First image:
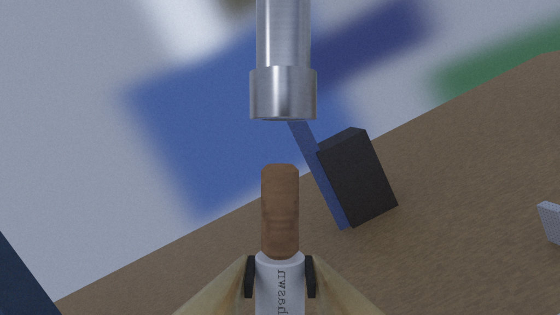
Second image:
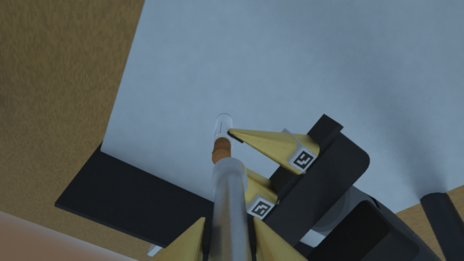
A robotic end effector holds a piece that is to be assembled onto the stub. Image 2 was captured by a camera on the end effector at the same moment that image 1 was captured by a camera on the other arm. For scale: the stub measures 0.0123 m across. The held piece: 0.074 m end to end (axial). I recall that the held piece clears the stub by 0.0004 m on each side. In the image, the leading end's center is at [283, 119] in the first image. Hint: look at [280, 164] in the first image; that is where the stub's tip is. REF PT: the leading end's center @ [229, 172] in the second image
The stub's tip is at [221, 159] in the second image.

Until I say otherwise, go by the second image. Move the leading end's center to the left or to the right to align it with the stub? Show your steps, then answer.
Leading end at [229, 172], stub at [221, 159]
Gap along the axis ≈ 13.9 mm
Pushed straight on, it lands at [229, 163]
Its miss has a component of 8.2 px to the right
Scale that way ≈ 1.58 px/mm
Offset = 8.2 / 1.58 = 5.2 mm
So: left
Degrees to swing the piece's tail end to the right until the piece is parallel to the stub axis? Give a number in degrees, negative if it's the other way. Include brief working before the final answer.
Leading end at [229, 172]
50 mm back along its center line: [229, 229]
If it were straight, that would be at [229, 229]
The difference has a component of 0.0 px to the right
At about 2.58 px/mm, that's 0.0 / 2.58 = 0.0 mm
Its tail end leans asin(0.0 / 50) = 0° that way
So: 0
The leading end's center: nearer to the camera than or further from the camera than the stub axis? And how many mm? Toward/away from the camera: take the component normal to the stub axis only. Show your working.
The second image: leading end at [229, 172], stub at [221, 159]
The first image: leading end at [283, 119], stub at [280, 164]
Let g be the gap along the axis, d the offset away from the second image's camera, and s the offset to the right in the second image
s ≈ 5.2 mm
In the second image it looks 7.3 mm out along the axis: 0.39 g + 0.92 d - 0.04 s = 7.3
In the first image it looks 13.3 mm out along the axis: 1.0 g - 0.05 d - 0.08 s = 13.3
Solving: g = 13.8 mm, d = 2.3 mm
So: 2.3 mm further
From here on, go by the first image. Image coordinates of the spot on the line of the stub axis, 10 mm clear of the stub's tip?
[280, 133]
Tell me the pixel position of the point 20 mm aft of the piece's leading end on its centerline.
[283, 51]
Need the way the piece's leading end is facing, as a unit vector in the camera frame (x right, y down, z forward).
[0.00, 1.00, 0.07]
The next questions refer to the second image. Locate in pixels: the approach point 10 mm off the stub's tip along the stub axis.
[220, 166]
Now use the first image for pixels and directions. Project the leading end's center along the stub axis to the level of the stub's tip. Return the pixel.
[283, 166]
